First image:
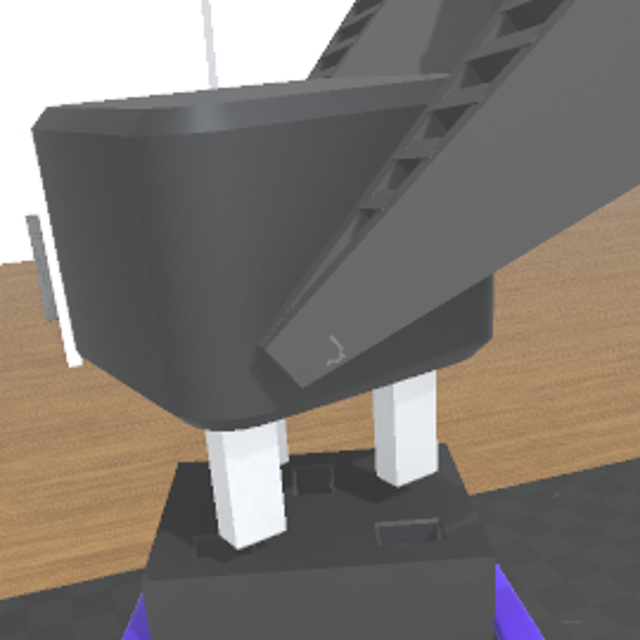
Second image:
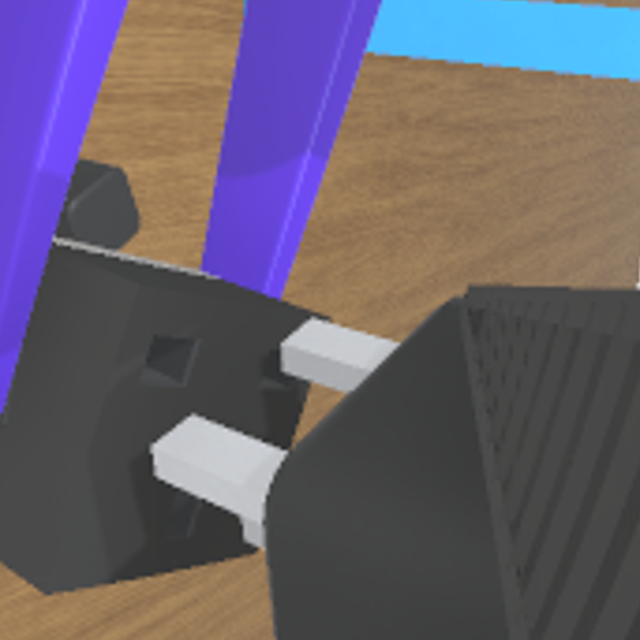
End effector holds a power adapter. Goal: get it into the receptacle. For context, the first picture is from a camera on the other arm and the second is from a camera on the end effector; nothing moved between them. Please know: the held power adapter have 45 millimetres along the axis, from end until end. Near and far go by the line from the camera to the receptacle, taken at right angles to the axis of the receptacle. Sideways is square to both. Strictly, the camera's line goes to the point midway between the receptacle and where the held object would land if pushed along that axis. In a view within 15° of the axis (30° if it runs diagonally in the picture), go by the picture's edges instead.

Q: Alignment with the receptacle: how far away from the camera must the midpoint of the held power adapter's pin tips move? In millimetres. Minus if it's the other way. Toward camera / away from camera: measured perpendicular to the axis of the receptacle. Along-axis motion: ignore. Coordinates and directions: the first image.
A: -0.4
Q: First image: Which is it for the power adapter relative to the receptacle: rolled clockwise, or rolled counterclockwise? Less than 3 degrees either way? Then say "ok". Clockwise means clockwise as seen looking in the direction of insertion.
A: counterclockwise
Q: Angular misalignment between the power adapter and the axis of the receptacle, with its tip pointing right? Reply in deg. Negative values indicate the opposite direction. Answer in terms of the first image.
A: 0
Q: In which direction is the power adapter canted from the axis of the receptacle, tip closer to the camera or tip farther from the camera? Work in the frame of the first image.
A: farther
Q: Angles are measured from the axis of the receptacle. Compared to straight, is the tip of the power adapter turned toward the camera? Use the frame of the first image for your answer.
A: No
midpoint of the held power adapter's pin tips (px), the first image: (290, 478)
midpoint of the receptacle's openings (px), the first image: (314, 502)
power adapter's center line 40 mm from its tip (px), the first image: (258, 139)
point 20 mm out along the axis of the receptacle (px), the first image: (302, 350)
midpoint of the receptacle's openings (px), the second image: (206, 443)
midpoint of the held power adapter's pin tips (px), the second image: (243, 457)
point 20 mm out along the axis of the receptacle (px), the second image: (359, 512)
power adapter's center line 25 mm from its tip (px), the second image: (445, 532)
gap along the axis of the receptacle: 3.5 mm
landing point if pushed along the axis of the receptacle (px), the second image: (219, 446)
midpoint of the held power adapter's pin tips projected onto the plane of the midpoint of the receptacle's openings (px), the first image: (292, 503)
